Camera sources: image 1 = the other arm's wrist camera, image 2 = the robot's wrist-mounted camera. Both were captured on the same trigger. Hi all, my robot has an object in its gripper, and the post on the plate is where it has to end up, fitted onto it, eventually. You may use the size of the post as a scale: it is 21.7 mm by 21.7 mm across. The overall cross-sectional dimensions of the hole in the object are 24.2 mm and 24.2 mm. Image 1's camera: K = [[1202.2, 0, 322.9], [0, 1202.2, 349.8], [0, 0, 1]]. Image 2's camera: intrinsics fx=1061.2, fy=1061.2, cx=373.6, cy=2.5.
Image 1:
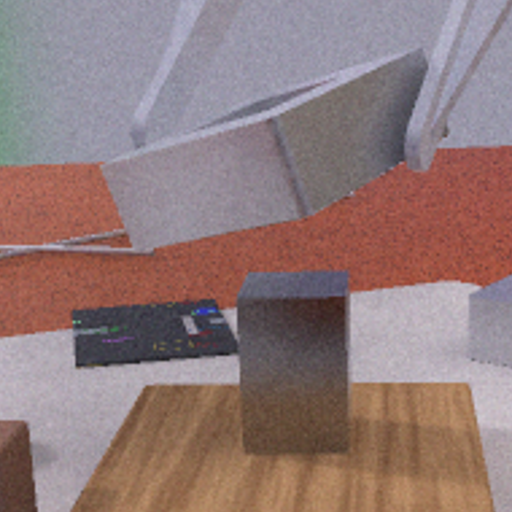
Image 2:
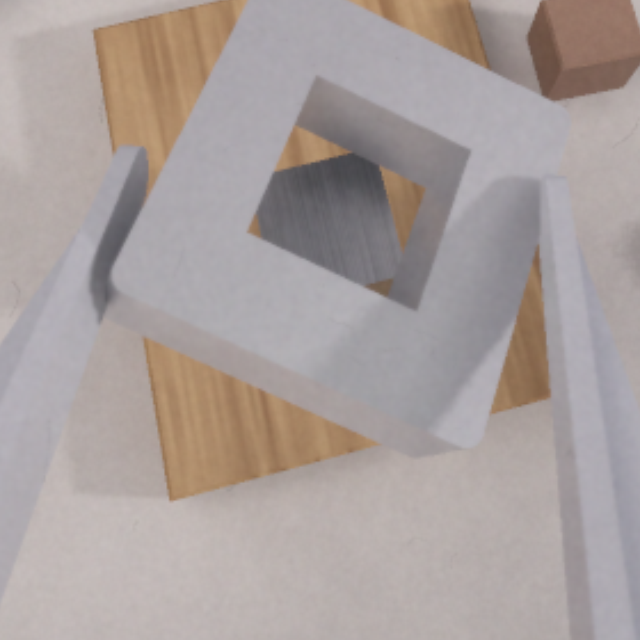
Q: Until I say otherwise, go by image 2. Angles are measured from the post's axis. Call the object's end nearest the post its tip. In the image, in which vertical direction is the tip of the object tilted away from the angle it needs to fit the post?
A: Down
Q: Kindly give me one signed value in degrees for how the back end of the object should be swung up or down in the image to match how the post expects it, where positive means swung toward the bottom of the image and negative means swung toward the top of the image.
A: +5°
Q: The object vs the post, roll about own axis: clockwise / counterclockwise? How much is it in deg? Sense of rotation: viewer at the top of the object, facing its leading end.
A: clockwise, 36°
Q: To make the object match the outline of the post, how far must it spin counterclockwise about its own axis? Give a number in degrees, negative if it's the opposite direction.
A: 36
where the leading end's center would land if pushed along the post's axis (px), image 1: [295, 280]
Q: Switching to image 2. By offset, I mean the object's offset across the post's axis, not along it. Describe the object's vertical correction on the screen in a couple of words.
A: Move it up
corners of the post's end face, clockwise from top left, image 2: [248, 177], [374, 147], [407, 274], [276, 308]
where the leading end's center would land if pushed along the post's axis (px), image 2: [332, 245]
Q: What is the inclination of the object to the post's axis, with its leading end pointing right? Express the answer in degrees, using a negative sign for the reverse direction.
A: -17
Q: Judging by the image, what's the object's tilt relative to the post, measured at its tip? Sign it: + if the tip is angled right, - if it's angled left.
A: -17°
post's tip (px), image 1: [294, 283]
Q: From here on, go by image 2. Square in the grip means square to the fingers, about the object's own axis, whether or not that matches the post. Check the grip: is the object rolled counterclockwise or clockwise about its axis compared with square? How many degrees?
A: clockwise, 16°
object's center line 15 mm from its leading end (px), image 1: [267, 122]
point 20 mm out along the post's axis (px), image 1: [291, 187]
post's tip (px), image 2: [326, 225]
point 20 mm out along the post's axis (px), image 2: [321, 200]
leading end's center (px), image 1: [292, 192]
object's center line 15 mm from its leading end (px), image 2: [357, 196]
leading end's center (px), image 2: [328, 224]
